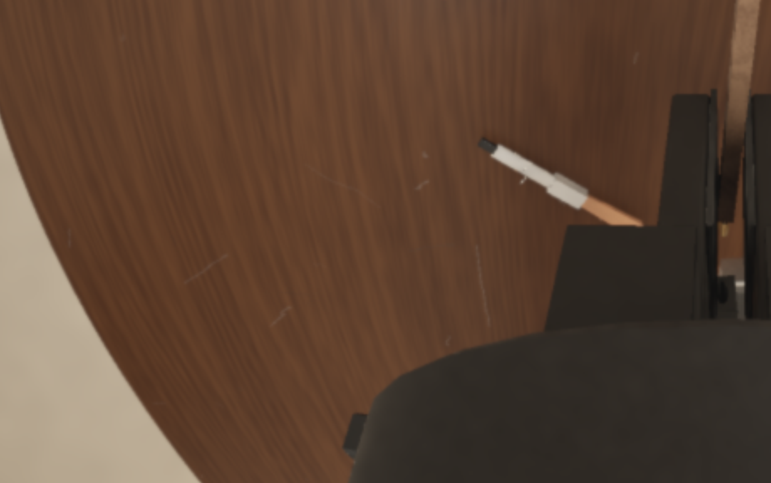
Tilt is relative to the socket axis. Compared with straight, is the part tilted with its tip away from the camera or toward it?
It's tilted with its tip toward the camera.
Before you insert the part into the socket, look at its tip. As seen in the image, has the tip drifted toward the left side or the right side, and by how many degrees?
The left side, 3 degrees
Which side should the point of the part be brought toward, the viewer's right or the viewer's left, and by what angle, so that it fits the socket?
The viewer's right, 3°
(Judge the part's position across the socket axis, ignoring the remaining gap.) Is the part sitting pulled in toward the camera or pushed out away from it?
Pushed out away from the camera, 3 mm.
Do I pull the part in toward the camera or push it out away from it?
Pull it in toward the camera, 3 mm.
